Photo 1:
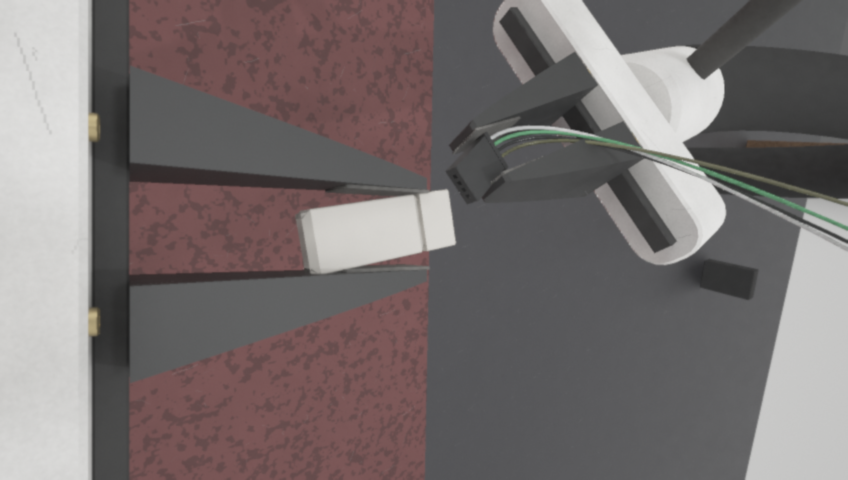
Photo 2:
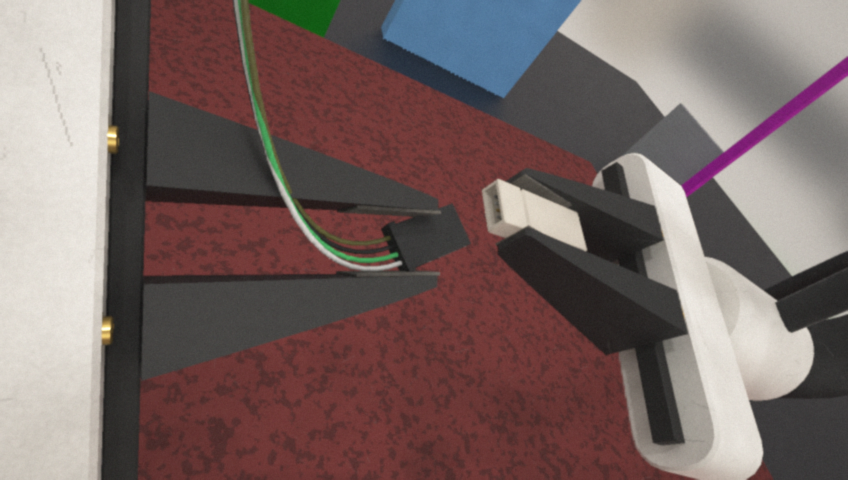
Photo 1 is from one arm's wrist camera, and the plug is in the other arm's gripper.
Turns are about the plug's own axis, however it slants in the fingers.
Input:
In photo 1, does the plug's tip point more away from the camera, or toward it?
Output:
Toward
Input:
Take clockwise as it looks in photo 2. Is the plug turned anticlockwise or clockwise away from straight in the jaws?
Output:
Anticlockwise
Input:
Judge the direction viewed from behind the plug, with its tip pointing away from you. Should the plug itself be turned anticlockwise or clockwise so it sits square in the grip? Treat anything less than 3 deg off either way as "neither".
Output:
Clockwise
